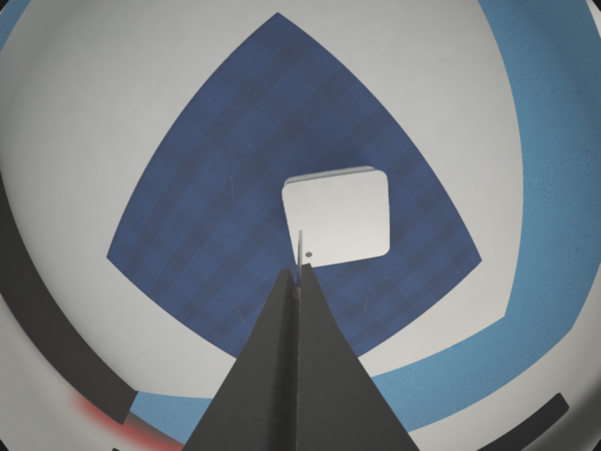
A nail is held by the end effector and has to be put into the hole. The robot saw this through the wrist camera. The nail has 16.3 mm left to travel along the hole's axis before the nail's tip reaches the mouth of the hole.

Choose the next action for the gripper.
Move the nail 5.3 mm right and 29.2 mm away from the camera. Then push it straight in.
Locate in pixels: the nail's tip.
(300, 229)
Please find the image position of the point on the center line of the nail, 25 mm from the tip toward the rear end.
(300, 245)
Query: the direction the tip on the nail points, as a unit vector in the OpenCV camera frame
[0.01, -0.35, 0.94]
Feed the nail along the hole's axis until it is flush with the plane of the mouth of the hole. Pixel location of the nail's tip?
(300, 221)
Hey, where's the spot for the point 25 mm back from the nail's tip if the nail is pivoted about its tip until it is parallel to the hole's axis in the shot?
(300, 245)
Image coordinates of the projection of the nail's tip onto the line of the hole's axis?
(309, 265)
